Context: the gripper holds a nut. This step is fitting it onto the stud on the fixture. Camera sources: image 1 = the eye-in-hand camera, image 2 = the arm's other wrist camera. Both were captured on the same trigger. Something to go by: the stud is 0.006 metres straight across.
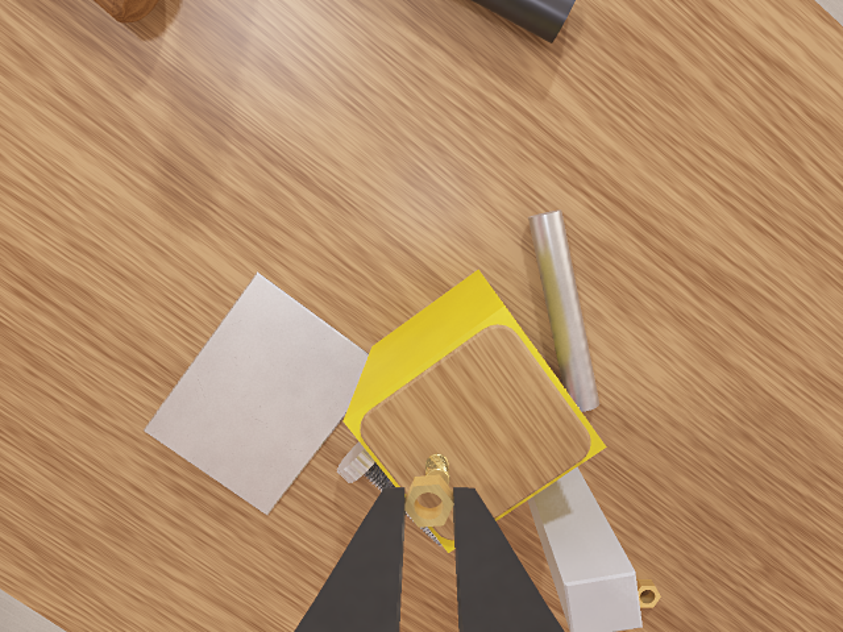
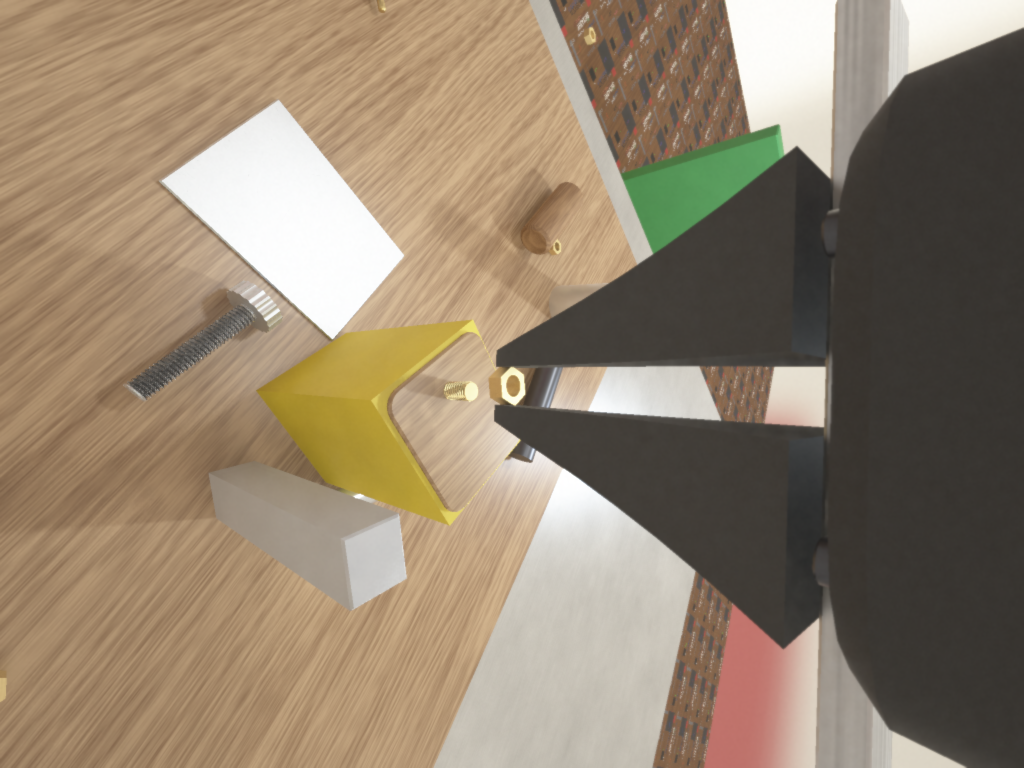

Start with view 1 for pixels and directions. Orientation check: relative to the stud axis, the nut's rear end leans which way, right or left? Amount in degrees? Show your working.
Leading end at (429, 495)
10 mm back along its center line: (427, 517)
If it were straight, that would be at (429, 517)
The difference has a component of 2.3 px left
At about 4.8 px/mm, that's 2.3 / 4.8 = 0.5 mm
Its rear end leans asin(0.5 / 10) = 3° that way, so its leading end points right
So: 3° left
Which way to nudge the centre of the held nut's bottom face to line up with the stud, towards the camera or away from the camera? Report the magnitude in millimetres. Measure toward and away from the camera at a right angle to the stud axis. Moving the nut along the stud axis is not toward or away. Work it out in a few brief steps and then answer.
View 1: leading end at (429, 495), stud at (437, 480)
View 2: leading end at (500, 386), stud at (471, 391)
Let g be the gap along the axis, d the offset away from view 1's camera, and s the offset to the right in view 1
s ≈ -1.8 mm
In view 1 it looks 3.1 mm out along the axis: 0.42 g + 0.91 d + 0.01 s = 3.1
In view 2 it looks 8.1 mm out along the axis: 0.69 g - 0.72 d + 0.03 s = 8.1
Solving: g = 10.4 mm, d = -1.4 mm
So: 1.4 mm away
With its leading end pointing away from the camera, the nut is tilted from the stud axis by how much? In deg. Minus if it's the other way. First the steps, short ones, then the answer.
If it were straight, the nut would be seen about 26° from end-on
It's seen about 26° from end-on
Its rear end leans 26 - 26 = 0°
So: 0
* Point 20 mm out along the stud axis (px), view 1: (438, 522)
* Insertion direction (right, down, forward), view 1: [0.00, -0.18, 0.98]
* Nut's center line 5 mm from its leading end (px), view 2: (513, 385)
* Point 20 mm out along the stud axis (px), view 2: (522, 394)
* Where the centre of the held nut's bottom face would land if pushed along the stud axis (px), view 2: (474, 385)
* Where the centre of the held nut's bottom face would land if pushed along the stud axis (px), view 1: (429, 475)
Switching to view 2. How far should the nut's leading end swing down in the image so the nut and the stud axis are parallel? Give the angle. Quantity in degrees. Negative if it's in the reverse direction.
-3
